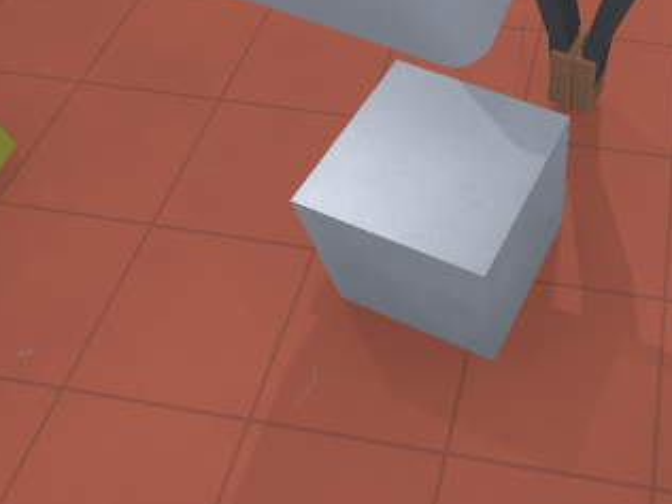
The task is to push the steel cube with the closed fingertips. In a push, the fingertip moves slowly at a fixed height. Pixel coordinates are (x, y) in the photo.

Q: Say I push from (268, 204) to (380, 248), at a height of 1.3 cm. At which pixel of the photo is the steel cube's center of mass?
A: (446, 213)

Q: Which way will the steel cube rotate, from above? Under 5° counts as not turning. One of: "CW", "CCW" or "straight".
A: CCW
